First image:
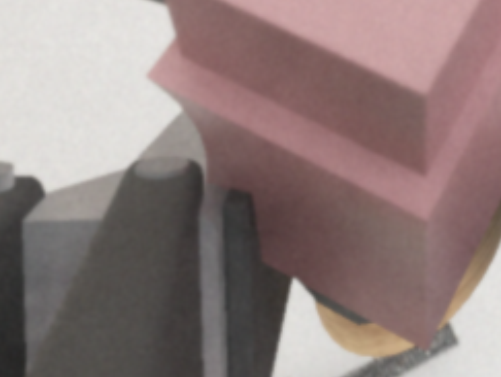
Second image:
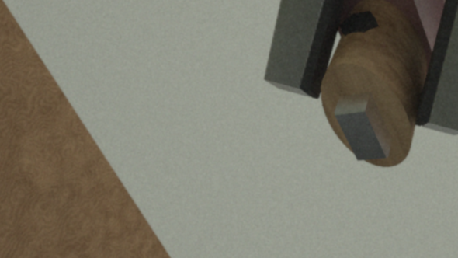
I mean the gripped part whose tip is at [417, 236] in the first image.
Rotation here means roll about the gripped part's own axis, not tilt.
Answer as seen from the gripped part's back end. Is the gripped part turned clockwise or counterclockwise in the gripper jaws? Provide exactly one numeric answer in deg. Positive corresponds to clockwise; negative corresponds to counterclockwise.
29.3
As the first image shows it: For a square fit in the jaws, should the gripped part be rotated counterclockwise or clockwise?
counterclockwise
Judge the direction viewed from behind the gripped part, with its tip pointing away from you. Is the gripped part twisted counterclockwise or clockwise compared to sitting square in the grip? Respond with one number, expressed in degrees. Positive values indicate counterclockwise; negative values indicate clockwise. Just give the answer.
-29.3
